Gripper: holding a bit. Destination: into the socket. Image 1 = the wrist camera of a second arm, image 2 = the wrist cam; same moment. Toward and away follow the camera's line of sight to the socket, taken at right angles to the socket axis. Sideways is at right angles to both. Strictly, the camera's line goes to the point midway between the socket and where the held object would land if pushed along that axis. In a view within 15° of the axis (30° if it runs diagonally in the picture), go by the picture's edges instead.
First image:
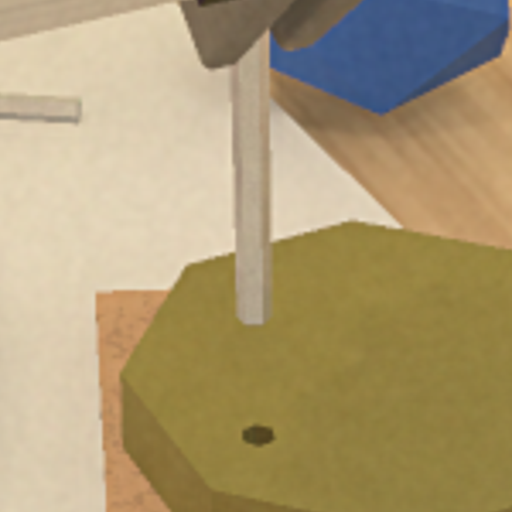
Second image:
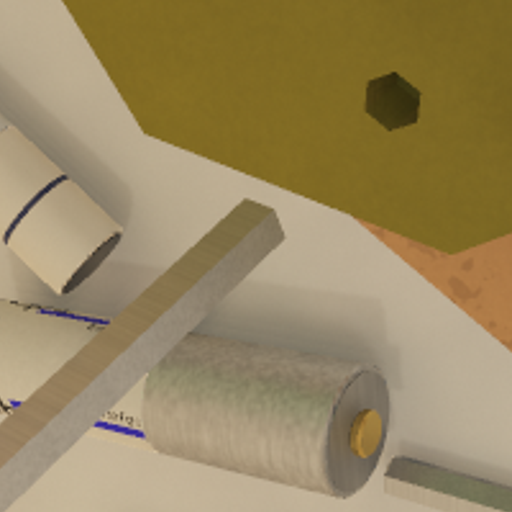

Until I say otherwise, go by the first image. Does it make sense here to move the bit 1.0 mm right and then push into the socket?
Not yet. Swing the bit's back end 2° right, pivoting on its leading end. Twist it 24° clockwise, as seen from its back end. Then make that move, and push it straight in.
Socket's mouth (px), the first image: (258, 435)
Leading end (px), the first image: (254, 317)
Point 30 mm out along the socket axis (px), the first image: (264, 249)
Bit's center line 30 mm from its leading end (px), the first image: (250, 113)
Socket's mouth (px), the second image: (392, 101)
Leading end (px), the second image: (258, 224)
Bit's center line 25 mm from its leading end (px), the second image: (55, 416)
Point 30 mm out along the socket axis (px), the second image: (185, 276)
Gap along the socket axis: 19.9 mm
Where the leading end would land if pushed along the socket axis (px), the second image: (388, 114)
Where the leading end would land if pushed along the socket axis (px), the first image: (250, 437)
